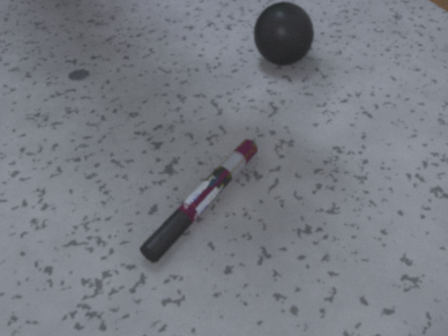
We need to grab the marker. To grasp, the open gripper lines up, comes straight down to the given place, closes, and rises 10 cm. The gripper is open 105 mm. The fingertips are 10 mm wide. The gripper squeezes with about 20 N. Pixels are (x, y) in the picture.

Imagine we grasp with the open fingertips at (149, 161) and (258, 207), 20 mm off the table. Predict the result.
The fingers miss it, and close on air.
